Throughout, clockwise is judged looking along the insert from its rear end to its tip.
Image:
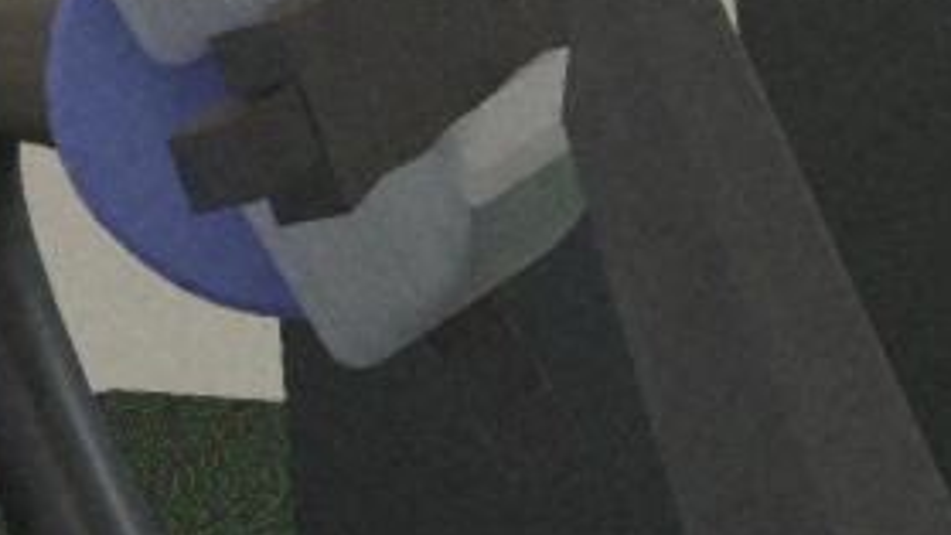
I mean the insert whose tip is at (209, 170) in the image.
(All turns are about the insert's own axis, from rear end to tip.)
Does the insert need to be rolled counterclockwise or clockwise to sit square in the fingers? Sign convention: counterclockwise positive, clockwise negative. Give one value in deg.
-13

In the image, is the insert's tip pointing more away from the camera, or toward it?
toward
